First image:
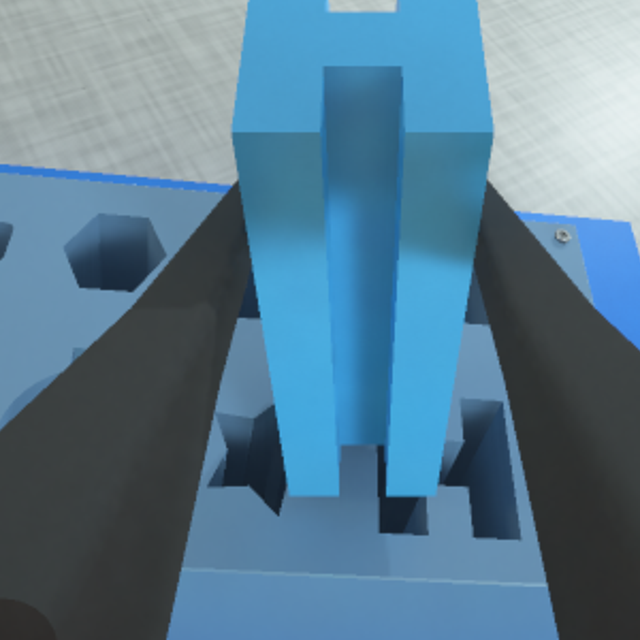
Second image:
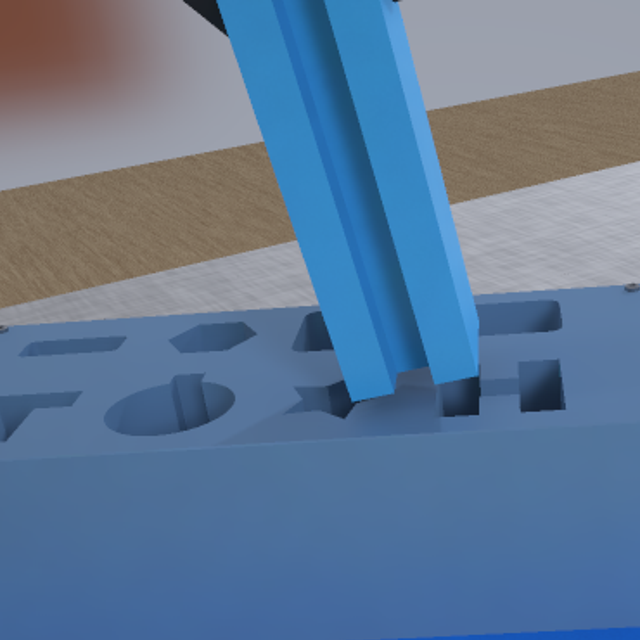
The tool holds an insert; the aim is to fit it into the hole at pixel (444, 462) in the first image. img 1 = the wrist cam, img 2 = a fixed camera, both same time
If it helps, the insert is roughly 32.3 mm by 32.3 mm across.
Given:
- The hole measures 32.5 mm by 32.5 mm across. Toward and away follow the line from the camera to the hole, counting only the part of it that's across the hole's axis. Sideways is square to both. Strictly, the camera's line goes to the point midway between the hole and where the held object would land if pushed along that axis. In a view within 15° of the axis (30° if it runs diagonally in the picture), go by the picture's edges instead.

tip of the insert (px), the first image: [362, 422]
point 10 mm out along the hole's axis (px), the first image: [454, 443]
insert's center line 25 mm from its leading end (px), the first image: [362, 374]
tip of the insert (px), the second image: [417, 359]
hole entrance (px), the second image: [499, 387]
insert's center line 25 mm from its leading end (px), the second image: [391, 270]
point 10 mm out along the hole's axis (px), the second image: [496, 350]
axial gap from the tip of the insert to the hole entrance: 6.9 mm
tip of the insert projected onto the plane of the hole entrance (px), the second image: [420, 384]
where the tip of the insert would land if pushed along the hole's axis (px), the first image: [358, 435]
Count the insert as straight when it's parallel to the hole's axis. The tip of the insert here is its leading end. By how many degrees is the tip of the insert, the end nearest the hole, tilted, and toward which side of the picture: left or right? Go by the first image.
6.5° to the right
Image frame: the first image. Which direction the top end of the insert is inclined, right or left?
It is inclined to the left.
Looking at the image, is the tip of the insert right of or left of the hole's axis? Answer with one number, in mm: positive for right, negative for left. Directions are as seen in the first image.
-21.0
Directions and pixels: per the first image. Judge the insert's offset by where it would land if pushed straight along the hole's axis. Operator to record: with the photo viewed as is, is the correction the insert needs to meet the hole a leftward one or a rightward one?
Rightward
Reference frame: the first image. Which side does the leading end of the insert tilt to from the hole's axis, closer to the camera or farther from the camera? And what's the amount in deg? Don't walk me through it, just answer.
7.6 deg farther
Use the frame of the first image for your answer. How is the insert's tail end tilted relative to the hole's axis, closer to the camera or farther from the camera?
closer
